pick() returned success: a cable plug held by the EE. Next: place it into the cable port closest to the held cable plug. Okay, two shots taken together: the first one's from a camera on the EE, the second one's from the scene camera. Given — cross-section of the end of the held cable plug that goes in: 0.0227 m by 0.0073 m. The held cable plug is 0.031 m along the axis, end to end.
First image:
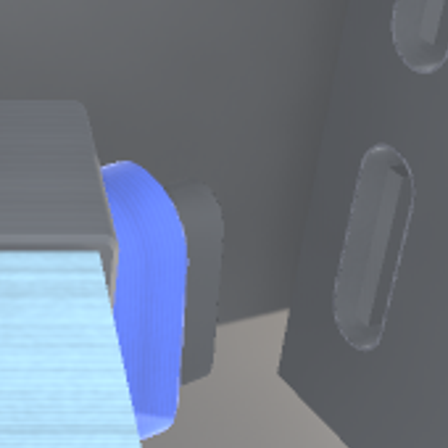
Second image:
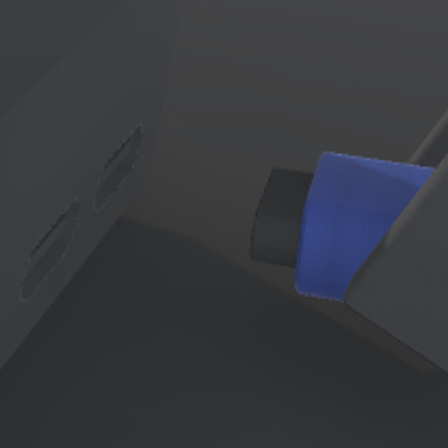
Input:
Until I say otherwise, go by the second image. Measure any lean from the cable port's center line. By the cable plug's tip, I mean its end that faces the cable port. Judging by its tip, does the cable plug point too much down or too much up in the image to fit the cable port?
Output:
down
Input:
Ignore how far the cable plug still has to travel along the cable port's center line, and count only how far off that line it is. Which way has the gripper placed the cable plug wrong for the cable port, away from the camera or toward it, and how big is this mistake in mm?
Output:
Toward the camera, 1 mm.
